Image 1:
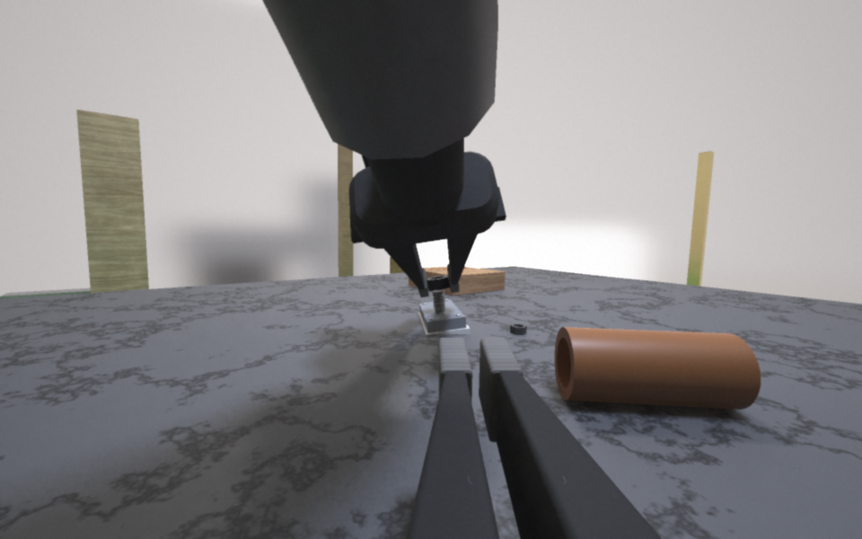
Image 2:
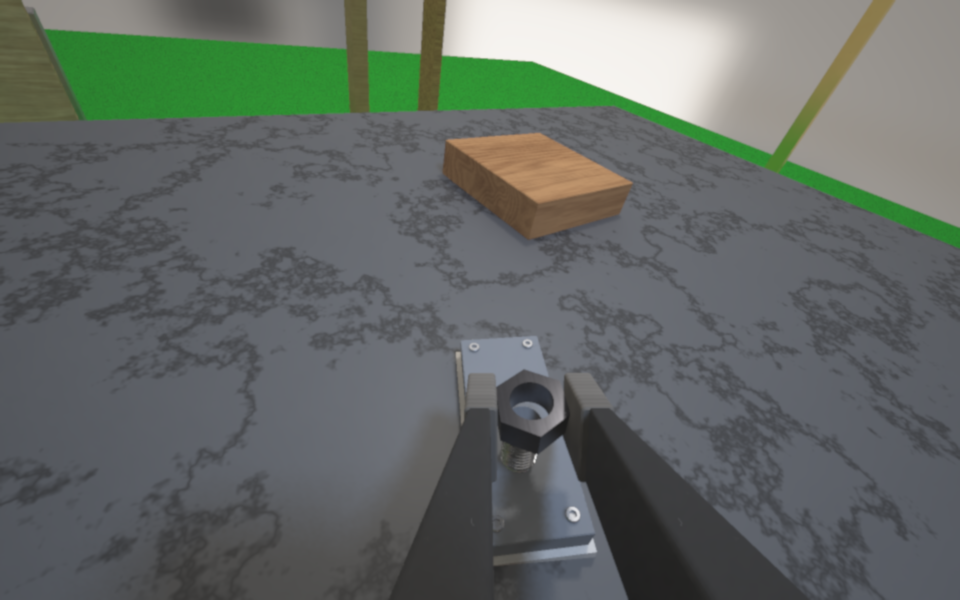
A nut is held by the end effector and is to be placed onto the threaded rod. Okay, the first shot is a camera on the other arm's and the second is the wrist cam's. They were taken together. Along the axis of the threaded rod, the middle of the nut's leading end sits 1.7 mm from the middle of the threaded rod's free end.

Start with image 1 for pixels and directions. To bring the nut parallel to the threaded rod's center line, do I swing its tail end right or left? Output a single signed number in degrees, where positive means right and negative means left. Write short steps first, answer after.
Leading end at (438, 288)
10 mm back along its center line: (437, 277)
If it were straight, that would be at (437, 277)
The difference has a component of 0.4 px left
At about 1.08 px/mm, that's 0.4 / 1.08 = 0.4 mm
Its tail end leans asin(0.4 / 10) = 2° that way, so its leading end points right
=> +2

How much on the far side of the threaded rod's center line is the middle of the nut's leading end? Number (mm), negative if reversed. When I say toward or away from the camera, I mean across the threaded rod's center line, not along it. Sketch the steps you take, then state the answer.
Image 1: leading end at (438, 288), threaded rod at (437, 290)
Image 2: leading end at (529, 420), threaded rod at (523, 421)
Let g be the gap along the axis, d the offset away from image 1's camera, and s the offset to the right in image 1
s ≈ 1.3 mm
In image 1 it looks 1.6 mm out along the axis: 0.98 g + 0.18 d = 1.6
In image 2 it looks 0.9 mm out along the axis: 0.53 g + 0.82 d + 0.2 s = 0.9
Solving: g = 1.7 mm, d = -0.3 mm
=> -0.3
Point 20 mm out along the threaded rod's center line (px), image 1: (435, 269)
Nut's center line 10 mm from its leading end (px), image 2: (531, 400)
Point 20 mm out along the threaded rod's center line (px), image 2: (531, 381)
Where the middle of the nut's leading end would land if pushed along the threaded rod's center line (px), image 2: (528, 423)
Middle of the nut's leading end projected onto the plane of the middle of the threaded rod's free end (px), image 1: (439, 290)
